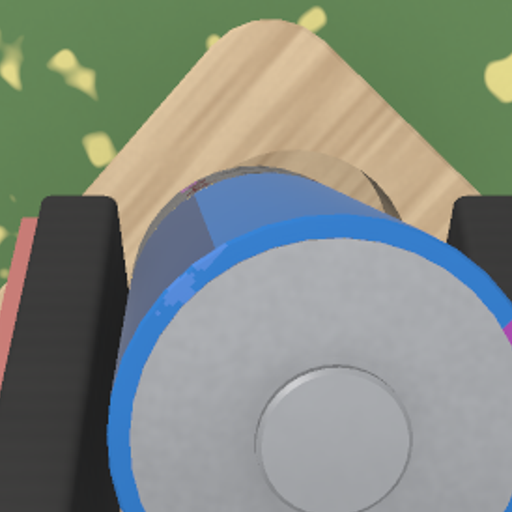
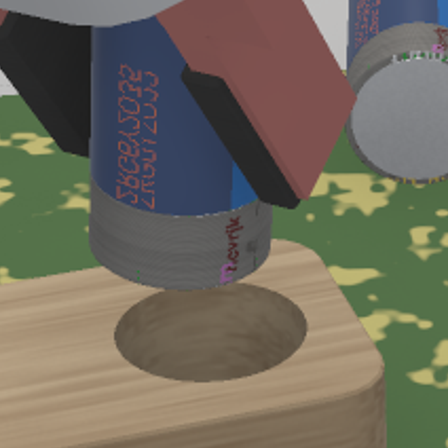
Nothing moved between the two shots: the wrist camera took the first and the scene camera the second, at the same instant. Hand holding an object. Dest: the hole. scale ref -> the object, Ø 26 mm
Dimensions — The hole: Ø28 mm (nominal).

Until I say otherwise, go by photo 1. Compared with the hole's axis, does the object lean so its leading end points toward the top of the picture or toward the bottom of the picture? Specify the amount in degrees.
down, 1°
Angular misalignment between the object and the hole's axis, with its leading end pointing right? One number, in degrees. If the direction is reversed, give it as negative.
-5
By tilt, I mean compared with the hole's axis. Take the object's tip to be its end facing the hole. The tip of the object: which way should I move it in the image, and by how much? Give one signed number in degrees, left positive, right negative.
-5°
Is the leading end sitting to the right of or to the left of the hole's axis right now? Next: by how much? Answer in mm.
left, 5 mm
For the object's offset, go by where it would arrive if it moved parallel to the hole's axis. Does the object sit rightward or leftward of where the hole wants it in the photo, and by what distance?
Leftward, 5 mm
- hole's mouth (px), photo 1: (293, 270)
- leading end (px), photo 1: (254, 290)
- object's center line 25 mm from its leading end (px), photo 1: (282, 342)
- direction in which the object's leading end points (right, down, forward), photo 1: [-0.09, -0.24, 0.97]
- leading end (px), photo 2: (179, 243)
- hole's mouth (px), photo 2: (210, 330)
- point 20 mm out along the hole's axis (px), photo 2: (203, 208)
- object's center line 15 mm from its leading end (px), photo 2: (183, 152)
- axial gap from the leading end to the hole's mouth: 13 mm
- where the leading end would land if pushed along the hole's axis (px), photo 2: (185, 322)
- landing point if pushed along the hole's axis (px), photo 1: (255, 268)
